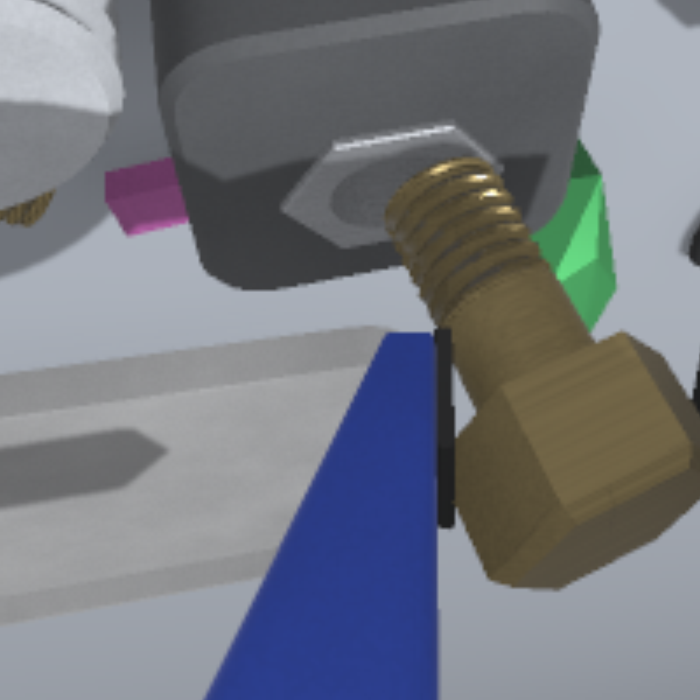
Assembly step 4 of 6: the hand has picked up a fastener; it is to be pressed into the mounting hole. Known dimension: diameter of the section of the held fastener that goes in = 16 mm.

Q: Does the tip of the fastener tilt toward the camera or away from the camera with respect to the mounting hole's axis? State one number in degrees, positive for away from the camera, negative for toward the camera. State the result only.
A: 0.1

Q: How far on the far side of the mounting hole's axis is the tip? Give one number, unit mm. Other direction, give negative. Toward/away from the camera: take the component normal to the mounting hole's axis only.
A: -3.6

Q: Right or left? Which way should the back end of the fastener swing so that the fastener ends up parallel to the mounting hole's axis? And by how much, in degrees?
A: 12.4° left

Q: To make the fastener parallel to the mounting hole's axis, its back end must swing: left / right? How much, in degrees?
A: 12.4° left

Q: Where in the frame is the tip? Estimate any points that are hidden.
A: (437, 193)

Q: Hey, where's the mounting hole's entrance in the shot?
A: (395, 192)

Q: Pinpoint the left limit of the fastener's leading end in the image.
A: (386, 218)

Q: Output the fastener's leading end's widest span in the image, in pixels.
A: 114

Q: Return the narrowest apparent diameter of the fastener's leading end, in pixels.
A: 54

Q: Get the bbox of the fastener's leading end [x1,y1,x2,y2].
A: [386, 156, 488, 229]

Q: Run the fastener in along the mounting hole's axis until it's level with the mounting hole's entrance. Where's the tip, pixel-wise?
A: (431, 169)
